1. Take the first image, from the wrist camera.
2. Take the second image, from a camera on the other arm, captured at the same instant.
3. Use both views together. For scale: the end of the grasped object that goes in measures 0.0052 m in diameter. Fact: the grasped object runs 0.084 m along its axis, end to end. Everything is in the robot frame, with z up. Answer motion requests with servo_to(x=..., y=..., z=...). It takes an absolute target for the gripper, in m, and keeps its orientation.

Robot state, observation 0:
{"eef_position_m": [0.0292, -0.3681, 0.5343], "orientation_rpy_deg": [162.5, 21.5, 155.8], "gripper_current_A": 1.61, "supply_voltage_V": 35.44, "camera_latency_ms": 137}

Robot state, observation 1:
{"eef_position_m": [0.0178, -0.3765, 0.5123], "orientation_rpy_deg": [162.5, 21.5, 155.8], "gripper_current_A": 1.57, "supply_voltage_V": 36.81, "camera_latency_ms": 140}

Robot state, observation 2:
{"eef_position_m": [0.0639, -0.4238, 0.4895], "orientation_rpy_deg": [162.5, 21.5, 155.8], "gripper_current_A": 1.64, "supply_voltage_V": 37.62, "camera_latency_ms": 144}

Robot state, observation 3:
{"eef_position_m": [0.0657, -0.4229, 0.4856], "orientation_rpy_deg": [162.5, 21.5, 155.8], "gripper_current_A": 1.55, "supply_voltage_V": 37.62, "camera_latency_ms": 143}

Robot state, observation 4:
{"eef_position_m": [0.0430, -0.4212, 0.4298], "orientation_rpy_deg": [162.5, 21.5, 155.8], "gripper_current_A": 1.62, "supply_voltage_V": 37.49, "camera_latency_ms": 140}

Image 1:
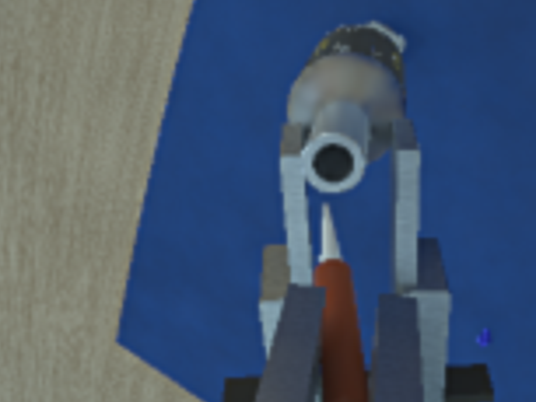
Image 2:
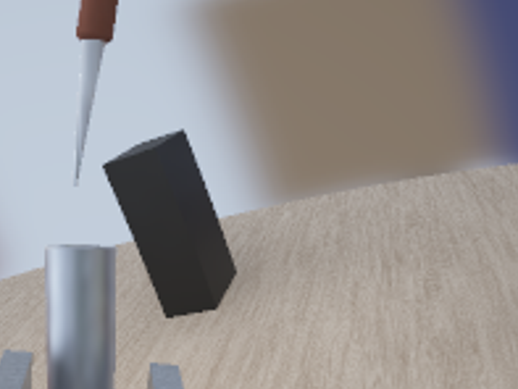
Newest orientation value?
[162.5, 21.5, 155.8]
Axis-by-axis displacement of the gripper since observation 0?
[0.0138, -0.0531, -0.1045]
